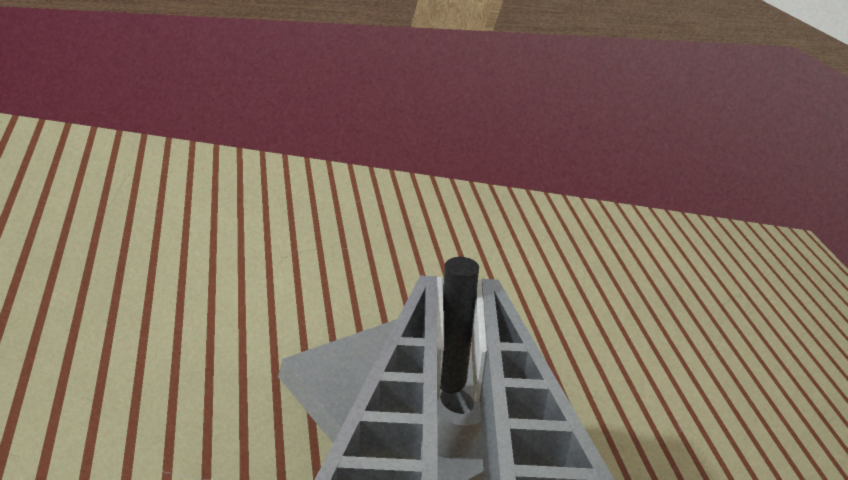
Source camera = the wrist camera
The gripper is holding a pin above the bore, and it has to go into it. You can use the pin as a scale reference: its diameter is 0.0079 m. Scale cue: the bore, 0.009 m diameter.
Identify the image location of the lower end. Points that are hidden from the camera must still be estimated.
[450, 389]
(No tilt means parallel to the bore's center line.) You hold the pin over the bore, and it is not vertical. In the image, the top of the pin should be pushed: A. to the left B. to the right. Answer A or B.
B
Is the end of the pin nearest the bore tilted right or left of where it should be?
right
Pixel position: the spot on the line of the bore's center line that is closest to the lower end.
[459, 393]
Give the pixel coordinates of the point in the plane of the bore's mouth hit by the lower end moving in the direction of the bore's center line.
[447, 395]
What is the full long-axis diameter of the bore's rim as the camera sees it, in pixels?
35
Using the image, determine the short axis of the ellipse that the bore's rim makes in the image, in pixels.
24
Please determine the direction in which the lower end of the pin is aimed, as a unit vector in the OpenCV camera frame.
[-0.05, 0.84, 0.53]
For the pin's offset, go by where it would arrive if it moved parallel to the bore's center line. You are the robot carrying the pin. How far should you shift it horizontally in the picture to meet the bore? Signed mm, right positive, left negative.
+3 mm
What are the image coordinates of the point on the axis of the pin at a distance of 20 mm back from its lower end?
[456, 326]
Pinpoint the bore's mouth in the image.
[457, 400]
